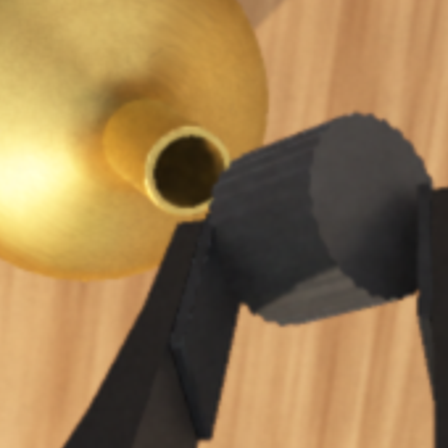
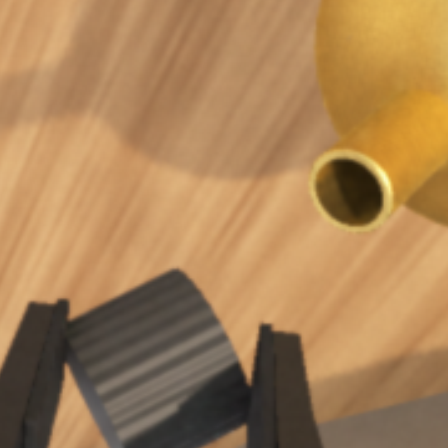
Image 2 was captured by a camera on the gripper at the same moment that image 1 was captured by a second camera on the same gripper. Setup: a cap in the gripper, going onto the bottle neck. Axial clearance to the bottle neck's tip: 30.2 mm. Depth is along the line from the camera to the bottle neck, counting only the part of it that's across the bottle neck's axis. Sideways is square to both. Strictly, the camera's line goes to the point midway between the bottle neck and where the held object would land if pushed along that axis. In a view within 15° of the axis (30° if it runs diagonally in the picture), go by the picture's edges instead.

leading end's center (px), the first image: (276, 237)
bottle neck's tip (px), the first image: (189, 171)
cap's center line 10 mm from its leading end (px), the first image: (358, 211)
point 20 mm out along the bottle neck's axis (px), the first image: (253, 216)
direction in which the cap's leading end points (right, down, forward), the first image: [-0.69, 0.24, 0.68]
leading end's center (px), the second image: (212, 344)
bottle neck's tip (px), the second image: (348, 192)
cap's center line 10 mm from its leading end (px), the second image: (117, 393)
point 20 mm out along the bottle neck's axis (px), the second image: (256, 277)
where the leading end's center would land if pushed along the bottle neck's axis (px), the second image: (358, 206)
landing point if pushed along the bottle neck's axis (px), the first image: (175, 165)
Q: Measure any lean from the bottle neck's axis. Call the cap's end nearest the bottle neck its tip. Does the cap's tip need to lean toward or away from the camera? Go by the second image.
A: It needs to lean away from the camera.
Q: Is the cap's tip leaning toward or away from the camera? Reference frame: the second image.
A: It's leaning toward the camera.
